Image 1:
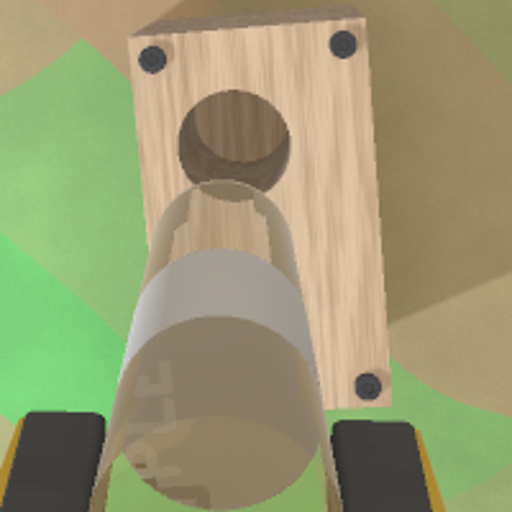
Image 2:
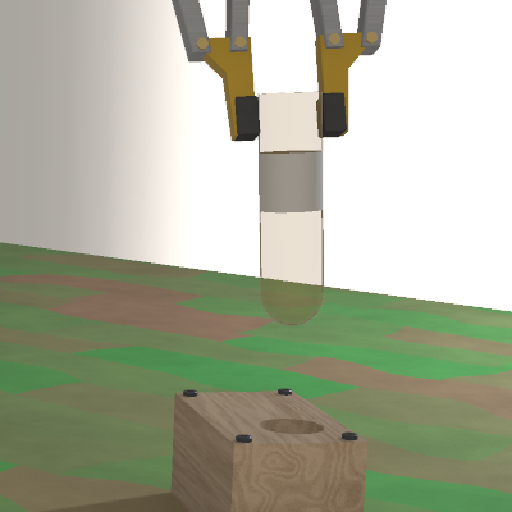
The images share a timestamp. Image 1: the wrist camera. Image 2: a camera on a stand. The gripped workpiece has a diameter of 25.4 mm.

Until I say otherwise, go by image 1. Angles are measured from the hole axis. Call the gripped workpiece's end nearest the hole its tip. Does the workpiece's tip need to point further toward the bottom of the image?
Yes

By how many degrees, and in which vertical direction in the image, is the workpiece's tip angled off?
2° up

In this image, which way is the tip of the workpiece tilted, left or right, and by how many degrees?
Left, 3 degrees

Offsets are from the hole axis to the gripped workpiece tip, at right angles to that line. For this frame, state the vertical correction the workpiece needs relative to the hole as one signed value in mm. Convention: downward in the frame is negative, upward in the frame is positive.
+8 mm

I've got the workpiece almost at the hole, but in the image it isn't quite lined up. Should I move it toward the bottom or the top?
top

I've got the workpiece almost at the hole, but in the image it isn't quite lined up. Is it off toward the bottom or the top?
bottom
